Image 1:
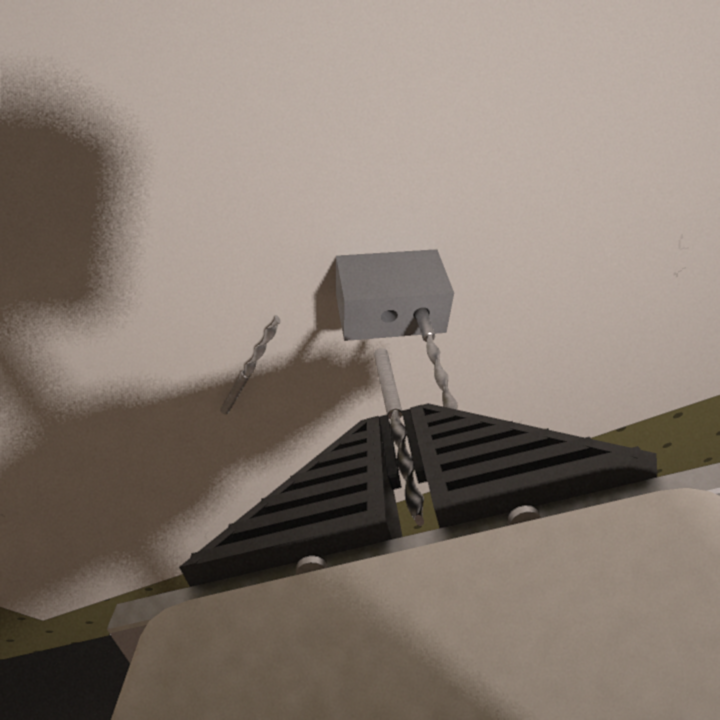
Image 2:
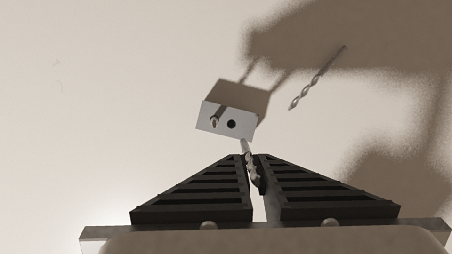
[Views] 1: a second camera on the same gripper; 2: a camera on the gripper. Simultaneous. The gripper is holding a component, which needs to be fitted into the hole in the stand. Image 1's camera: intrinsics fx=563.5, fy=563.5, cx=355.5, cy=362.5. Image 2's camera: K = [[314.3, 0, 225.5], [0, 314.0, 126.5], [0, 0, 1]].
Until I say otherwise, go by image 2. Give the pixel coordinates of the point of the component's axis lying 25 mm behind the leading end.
x=248, y=155
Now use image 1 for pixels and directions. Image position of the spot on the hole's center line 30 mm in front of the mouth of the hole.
x=407, y=386
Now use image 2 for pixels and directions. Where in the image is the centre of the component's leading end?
x=243, y=141
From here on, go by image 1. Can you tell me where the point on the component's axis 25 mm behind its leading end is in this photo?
x=394, y=413
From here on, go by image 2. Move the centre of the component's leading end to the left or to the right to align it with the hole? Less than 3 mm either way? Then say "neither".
left
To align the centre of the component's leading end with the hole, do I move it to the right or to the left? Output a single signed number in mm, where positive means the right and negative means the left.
-5
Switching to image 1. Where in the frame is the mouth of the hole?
x=389, y=316
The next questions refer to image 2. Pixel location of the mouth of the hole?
x=231, y=124
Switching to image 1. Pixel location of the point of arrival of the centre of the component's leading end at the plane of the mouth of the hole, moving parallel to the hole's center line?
x=369, y=302
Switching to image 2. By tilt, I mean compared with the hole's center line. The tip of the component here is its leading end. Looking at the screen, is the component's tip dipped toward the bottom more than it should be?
No
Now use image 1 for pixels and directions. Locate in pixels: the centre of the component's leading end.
x=380, y=353
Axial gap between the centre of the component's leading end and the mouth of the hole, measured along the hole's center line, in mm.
22 mm
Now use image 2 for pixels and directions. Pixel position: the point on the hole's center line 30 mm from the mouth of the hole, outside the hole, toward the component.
x=234, y=127
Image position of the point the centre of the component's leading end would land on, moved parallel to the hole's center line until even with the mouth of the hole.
x=239, y=137
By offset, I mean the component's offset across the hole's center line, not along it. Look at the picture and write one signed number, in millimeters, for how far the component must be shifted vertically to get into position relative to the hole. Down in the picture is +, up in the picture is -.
-8 mm
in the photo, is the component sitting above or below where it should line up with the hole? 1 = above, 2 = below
2
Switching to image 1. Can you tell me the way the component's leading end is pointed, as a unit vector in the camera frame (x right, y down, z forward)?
[-0.11, -0.63, 0.77]
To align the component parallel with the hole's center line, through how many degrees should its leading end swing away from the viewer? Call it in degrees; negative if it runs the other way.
-8
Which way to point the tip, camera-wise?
Toward the camera.
